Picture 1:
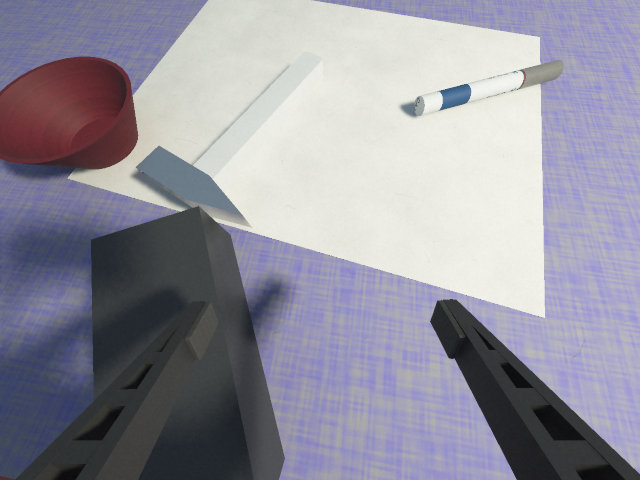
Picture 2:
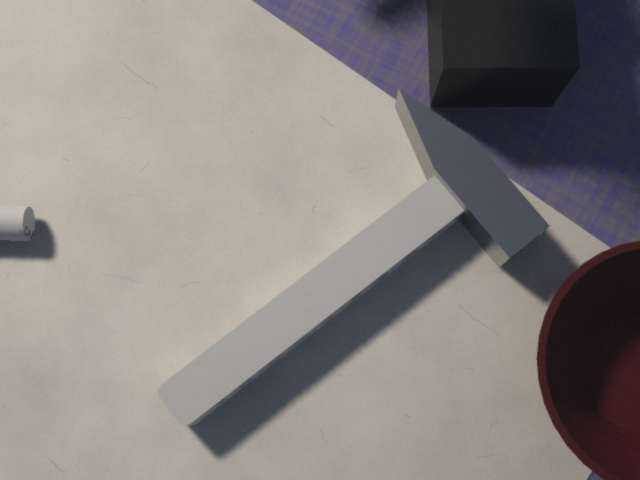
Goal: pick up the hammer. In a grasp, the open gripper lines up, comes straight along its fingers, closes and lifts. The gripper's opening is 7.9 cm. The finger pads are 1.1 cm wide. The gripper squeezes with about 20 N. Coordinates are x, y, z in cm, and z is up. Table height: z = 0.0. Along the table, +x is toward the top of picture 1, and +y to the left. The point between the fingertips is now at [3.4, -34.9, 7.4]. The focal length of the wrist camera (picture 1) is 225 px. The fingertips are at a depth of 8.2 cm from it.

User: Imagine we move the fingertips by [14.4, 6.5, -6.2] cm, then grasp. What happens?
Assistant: It's held firmly, and lifts cleanly.

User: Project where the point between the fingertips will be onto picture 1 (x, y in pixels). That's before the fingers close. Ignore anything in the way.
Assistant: [245, 134]
